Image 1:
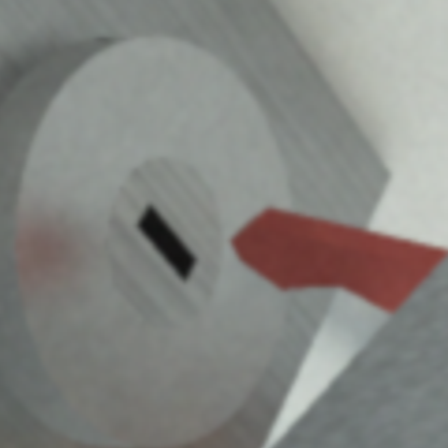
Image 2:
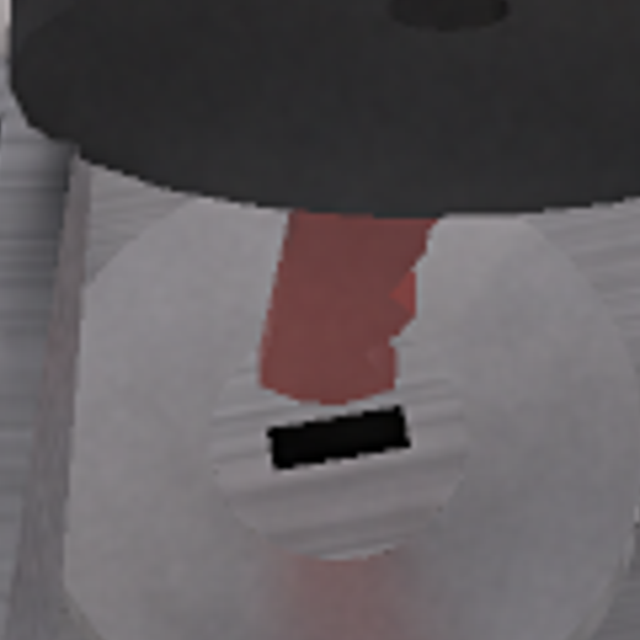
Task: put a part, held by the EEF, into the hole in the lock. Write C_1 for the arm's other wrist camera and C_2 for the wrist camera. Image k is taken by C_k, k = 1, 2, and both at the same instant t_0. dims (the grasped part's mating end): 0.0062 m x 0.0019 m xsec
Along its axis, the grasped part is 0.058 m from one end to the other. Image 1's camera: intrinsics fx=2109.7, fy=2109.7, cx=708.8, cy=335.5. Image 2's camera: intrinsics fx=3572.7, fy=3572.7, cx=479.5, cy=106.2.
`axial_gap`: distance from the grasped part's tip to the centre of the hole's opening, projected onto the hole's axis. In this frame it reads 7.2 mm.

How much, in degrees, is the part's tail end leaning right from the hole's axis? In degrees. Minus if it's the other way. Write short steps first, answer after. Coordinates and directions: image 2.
Tip at x=323, y=384
30 mm back along its center line: x=383, y=181
If it were straight, that would be at x=303, y=66
The difference has a component of 73.0 px right
At about 26.43 px/mm, that's 73.0 / 26.43 = 2.8 mm
Its tail end leans asin(2.8 / 30) = 5° that way, so its tip points left
Answer: 5
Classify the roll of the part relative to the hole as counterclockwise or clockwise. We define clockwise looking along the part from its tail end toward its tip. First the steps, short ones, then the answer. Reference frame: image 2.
Across its tip, its midline runs from x=303, y=383 to x=344, y=384
Matched to the hole, that would run from x=303, y=387 to x=343, y=381
So it's rolled about 10° clockwise
Answer: clockwise
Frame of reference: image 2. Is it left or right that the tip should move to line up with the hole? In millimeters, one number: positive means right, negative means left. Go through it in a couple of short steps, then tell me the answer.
Tip at x=323, y=384, hole at x=338, y=438
Gap along the axis ≈ 7.2 mm
Pushed straight in, it lands at x=327, y=445
Its miss has a component of 11.4 px left
Scale that way ≈ 21.17 px/mm
Offset = 11.4 / 21.17 = 0.5 mm
Answer: 0.5
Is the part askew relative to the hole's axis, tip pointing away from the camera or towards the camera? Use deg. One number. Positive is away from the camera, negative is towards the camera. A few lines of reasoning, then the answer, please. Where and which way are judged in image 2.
Tip at x=323, y=384
30 mm back along its center line: x=383, y=181
If it were straight, that would be at x=303, y=66
The difference has a component of 113.2 px towards the camera
At about 23.35 px/mm, that's 113.2 / 23.35 = 4.8 mm
Its tail end leans asin(4.8 / 30) = 9° that way, so its tip points away from the camera
Answer: 9
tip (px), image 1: x=242, y=241
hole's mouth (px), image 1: x=167, y=243
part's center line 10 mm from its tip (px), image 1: x=355, y=269
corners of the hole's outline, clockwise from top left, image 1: x=148, y=201, x=197, y=259, x=184, y=284, x=135, y=226
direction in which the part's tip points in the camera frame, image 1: [-0.86, -0.21, 0.47]
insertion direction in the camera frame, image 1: [-0.90, -0.03, 0.44]
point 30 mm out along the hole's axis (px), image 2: x=321, y=145
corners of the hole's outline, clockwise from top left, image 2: x=266, y=429, x=402, y=405, x=411, y=448, x=274, y=472
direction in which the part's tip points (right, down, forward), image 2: [-0.12, 0.33, 0.94]
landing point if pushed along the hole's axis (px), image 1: x=161, y=240
